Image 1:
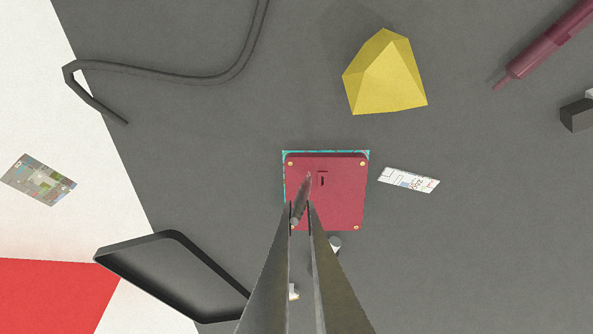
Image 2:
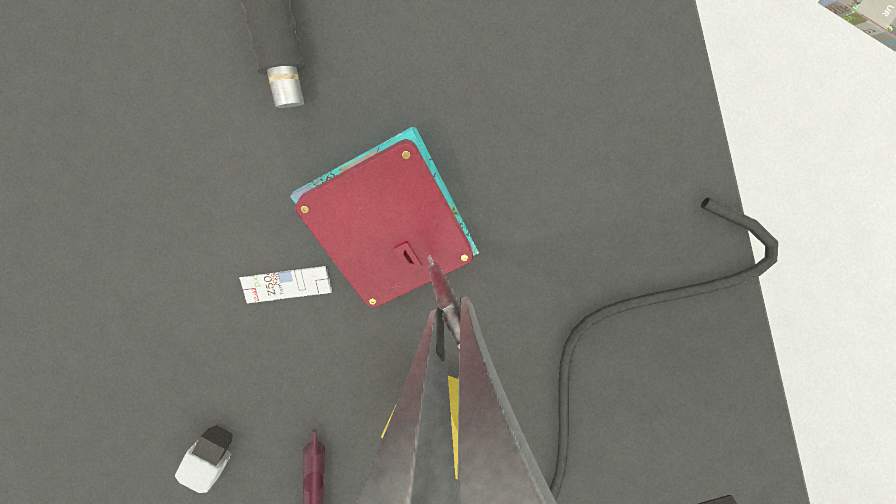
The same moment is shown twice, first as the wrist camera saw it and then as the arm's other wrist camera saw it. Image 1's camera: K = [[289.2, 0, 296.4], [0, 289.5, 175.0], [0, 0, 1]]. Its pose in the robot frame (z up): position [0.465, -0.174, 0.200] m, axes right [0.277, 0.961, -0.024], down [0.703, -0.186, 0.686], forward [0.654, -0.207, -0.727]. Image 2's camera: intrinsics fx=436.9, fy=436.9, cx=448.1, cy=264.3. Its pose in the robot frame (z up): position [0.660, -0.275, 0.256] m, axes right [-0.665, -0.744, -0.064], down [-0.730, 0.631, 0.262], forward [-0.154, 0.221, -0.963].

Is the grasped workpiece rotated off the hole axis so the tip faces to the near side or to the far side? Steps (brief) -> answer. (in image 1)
Tip at (309, 176)
50 mm back along its center line: (300, 203)
If it were straight, that would be at (309, 209)
The difference has a component of 5.7 px to the near side
At about 1.2 px/mm, that's 5.7 / 1.2 = 4.8 mm
Its back end leans asin(4.8 / 50) = 6° that way, so its tip points to the far side
So: far side

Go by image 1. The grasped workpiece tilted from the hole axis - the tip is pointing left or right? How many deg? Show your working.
Tip at (309, 176)
50 mm back along its center line: (300, 203)
If it were straight, that would be at (309, 209)
The difference has a component of 9.3 px left
At about 1.43 px/mm, that's 9.3 / 1.43 = 6.5 mm
Its back end leans asin(6.5 / 50) = 7° that way, so its tip points right
So: 7° right

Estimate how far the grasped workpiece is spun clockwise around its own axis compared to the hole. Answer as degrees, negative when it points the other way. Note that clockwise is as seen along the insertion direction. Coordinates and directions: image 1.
0

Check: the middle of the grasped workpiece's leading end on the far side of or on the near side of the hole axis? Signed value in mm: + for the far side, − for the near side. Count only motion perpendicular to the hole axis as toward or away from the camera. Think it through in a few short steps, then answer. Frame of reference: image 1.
Image 1: tip at (309, 176), hole at (322, 181)
Image 2: tip at (432, 261), hole at (408, 258)
Let g be the gap along the axis, d the offset away from image 1's camera, and s the offset to the right in image 1
s ≈ -11.1 mm
In image 1 it looks -5.4 mm out along the axis: 0.48 g + 0.88 d + 0.04 s = -5.4
In image 2 it looks 1.3 mm out along the axis: 0.47 g - 0.71 d + 0.51 s = 1.3
Solving: g = 3.5 mm, d = -7.5 mm
So: -7.5

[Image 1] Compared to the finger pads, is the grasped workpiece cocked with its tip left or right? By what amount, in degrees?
10° right

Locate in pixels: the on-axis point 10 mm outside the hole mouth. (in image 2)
(407, 266)

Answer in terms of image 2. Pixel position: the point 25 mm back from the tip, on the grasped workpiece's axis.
(441, 284)

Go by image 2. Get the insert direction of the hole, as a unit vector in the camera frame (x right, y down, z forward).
[-0.06, -0.49, 0.87]

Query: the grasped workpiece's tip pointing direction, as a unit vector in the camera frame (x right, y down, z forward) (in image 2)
[-0.22, -0.49, 0.84]

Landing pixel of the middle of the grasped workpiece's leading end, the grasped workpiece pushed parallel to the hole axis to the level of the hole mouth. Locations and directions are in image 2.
(431, 258)

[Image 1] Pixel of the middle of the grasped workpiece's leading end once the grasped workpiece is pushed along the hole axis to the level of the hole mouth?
(309, 174)

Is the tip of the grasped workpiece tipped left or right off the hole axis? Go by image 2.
left

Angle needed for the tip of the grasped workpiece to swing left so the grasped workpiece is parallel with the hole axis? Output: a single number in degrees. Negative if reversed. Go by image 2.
-9
